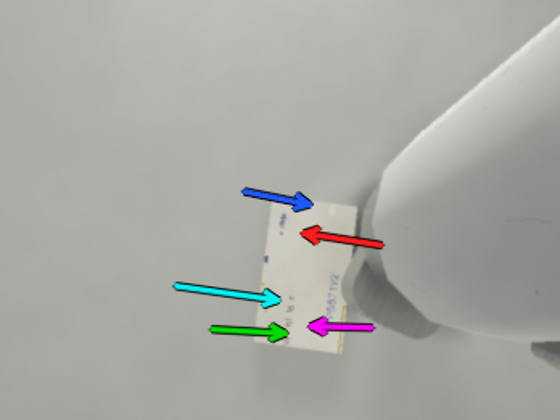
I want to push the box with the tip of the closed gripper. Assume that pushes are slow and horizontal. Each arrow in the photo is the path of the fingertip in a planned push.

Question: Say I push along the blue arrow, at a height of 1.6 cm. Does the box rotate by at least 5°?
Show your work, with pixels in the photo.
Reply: The push goes from [245, 191] to [309, 204].
In the photo, it goes mostly right.
The center of mass is at [305, 273].
The push's line passes above the center of mass.
Pushing right, above the center of mass, turns it clockwise.
Answer: Yes.
